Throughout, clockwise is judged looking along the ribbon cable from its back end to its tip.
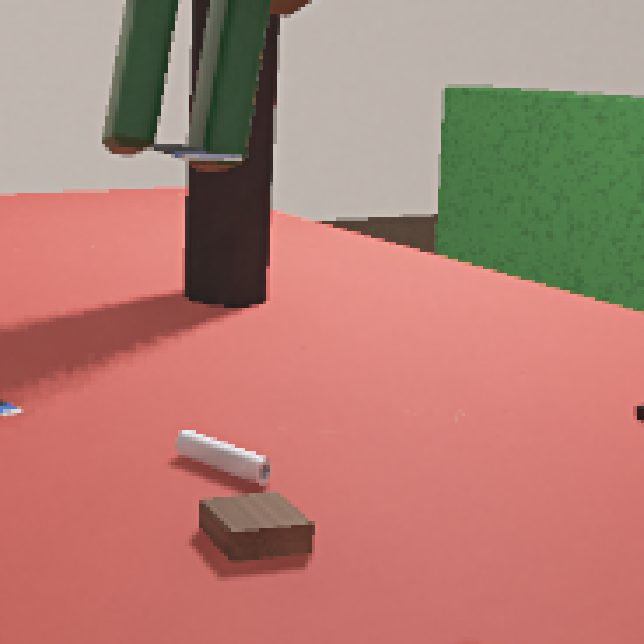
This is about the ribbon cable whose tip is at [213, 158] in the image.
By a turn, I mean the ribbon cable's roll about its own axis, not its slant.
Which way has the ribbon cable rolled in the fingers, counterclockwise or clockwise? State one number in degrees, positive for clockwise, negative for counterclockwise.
9.7
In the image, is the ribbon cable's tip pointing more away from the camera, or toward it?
Toward
